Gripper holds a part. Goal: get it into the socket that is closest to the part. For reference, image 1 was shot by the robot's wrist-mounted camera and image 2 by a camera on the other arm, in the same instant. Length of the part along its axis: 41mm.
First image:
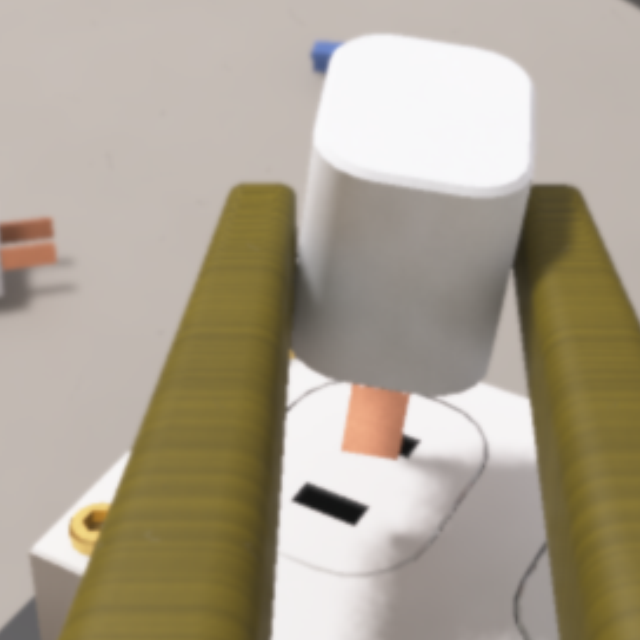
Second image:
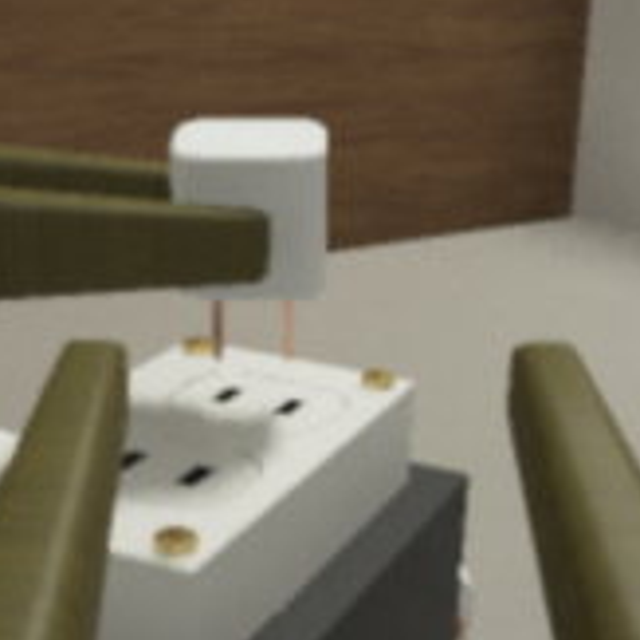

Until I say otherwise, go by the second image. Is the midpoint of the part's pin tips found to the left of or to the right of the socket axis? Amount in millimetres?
Left, 1.0 mm
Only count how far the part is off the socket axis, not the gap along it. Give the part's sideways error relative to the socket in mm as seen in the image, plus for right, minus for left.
-1.0 mm
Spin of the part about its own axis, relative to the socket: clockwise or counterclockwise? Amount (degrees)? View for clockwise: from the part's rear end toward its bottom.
Counterclockwise, 23.4 degrees
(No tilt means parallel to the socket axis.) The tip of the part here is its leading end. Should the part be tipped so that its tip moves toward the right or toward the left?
Its tip should move toward the left.
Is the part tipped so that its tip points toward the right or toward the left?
Its tip points toward the right.
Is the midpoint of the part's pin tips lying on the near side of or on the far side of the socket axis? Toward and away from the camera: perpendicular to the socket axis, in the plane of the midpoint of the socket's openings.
Near side
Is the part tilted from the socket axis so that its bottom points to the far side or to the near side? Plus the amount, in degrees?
Far side, 7.3 degrees
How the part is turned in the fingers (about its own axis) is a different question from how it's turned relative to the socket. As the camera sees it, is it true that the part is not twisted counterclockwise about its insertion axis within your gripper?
Yes
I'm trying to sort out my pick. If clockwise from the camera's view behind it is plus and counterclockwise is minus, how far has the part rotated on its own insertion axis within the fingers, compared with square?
5.4°
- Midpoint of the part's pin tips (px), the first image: [374, 413]
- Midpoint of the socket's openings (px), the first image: [357, 469]
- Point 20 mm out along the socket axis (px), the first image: [358, 331]
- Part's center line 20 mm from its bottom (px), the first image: [399, 274]
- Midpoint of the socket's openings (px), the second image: [257, 400]
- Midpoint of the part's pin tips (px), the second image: [254, 355]
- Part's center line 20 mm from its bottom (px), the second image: [251, 253]
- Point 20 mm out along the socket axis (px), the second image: [261, 296]
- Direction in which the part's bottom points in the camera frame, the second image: [0.01, 0.92, 0.40]
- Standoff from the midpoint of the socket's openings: 9.4 mm
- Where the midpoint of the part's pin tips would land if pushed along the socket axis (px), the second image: [252, 404]
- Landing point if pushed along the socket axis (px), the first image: [373, 476]
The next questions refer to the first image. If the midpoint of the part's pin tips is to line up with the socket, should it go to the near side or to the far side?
Far side
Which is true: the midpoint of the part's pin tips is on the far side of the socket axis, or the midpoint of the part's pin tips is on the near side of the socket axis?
Near side
